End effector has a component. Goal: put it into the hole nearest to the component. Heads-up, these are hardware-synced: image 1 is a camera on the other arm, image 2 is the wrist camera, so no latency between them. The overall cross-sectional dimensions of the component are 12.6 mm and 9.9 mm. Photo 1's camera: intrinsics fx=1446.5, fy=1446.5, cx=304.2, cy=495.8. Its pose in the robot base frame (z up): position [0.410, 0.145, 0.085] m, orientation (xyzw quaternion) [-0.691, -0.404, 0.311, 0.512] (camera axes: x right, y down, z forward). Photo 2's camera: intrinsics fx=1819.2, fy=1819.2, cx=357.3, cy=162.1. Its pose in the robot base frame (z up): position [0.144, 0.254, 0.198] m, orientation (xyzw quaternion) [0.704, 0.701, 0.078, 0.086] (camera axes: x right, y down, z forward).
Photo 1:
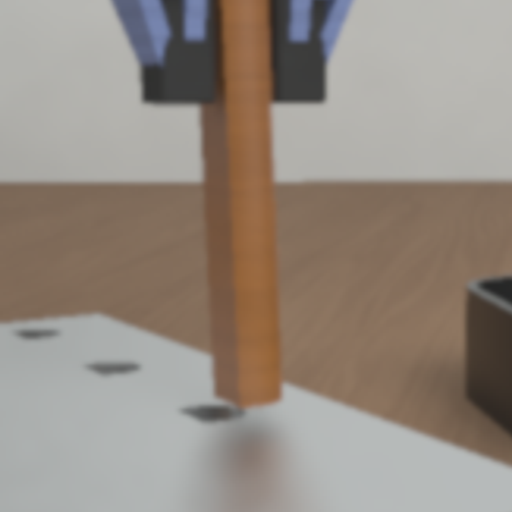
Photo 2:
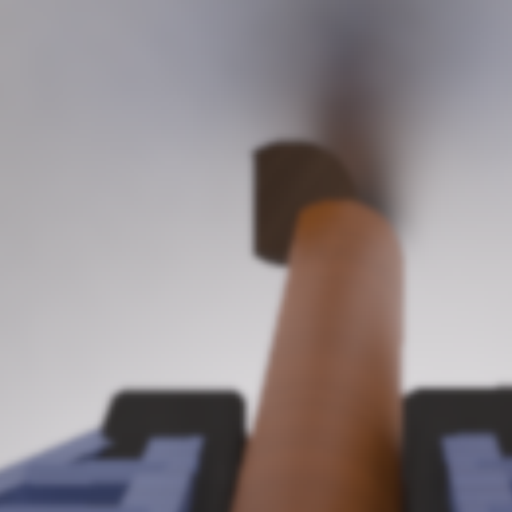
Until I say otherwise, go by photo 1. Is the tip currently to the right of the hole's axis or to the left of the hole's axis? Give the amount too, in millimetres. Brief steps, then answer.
Tip at (245, 399), hole at (209, 413)
Gap along the axis ≈ 2.9 mm
Pushed straight in, it lands at (246, 415)
Its miss has a component of 37.1 px to the right
Scale that way ≈ 5.84 px/mm
Offset = 37.1 / 5.84 = 6.4 mm
So: right, 6.4 mm
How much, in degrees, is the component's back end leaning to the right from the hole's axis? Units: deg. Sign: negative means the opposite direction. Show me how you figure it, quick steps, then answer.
Tip at (245, 399)
50 mm back along its center line: (232, 94)
If it were straight, that would be at (237, 94)
The difference has a component of 4.7 px to the left
At about 6.24 px/mm, that's 4.7 / 6.24 = 0.8 mm
Its back end leans asin(0.8 / 50) = 1° that way, so its tip points to the right
So: -1
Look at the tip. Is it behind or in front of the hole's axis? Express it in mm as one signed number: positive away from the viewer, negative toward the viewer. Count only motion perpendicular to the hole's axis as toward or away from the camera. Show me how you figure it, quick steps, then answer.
Photo 1: tip at (245, 399), hole at (209, 413)
Photo 2: tip at (338, 264), hole at (290, 204)
Let g be the gap along the axis, d the offset away from photo 1's camera, and s the offset to the right in photo 1
s ≈ 6.3 mm
In photo 1 it looks 2.2 mm out along the axis: 0.97 g + 0.22 d = 2.2
In photo 2 it looks 4.8 mm out along the axis: 0.26 g - 0.94 d + 0.24 s = 4.8
Solving: g = 2.9 mm, d = -2.7 mm
So: -2.7
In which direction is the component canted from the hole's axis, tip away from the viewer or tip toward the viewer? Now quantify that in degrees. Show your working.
If it were straight, the component would be seen about 78° from end-on
It's seen about 77° from end-on
Its back end leans 78 - 77 = 1° toward the viewer, so its tip points away from the viewer
So: away, 1°
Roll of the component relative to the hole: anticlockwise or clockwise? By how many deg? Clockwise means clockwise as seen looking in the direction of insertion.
0°
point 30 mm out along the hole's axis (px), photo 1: (202, 237)
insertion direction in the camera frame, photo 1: [0.02, 0.96, 0.28]
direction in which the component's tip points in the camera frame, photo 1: [0.03, 0.96, 0.29]
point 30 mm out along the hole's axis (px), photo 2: (273, 299)
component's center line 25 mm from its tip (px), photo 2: (327, 352)
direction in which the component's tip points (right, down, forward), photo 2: [0.03, -0.23, 0.97]
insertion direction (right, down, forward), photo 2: [0.01, -0.23, 0.97]
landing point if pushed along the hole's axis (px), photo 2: (339, 255)
